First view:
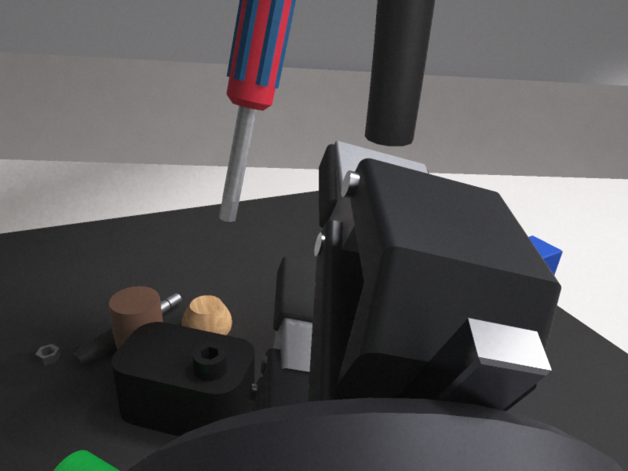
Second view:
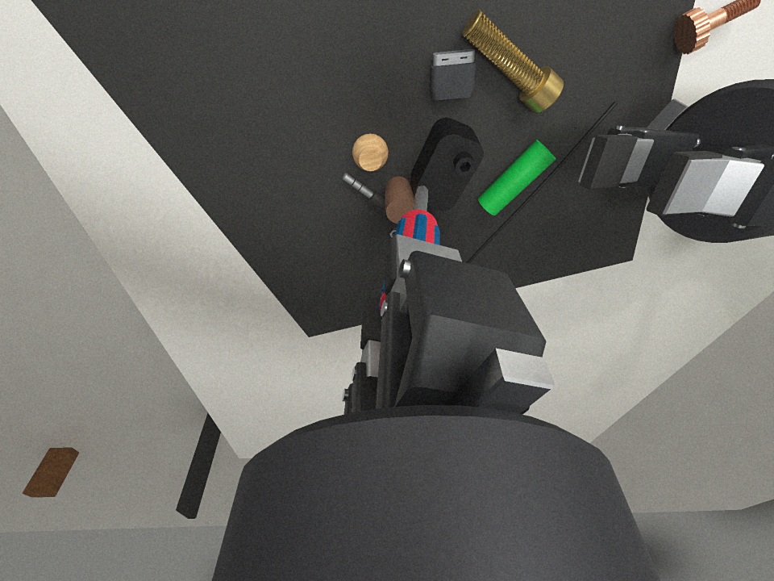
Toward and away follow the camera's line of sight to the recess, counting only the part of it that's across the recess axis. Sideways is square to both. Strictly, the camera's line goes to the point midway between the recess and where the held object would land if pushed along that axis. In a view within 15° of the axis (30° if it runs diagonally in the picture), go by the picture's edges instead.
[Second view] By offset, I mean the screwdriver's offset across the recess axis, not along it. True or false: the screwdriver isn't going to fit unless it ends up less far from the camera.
False
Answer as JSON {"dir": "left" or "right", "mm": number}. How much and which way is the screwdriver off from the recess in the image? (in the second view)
{"dir": "left", "mm": 31.1}
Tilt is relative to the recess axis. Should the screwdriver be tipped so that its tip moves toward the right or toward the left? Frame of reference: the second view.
Its tip should move toward the left.
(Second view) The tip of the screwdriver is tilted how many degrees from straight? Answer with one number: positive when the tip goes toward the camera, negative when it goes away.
-14°
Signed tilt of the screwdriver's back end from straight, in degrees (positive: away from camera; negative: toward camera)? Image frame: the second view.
-14°
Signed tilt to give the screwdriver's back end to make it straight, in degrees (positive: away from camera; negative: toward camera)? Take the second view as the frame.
+14°
